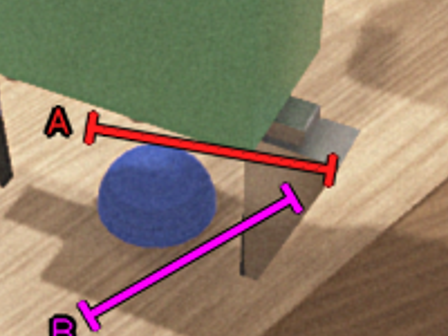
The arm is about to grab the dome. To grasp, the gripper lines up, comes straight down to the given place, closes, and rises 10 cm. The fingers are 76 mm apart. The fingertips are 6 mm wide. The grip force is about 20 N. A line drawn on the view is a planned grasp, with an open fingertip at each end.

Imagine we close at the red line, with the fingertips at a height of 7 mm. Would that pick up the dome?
No.
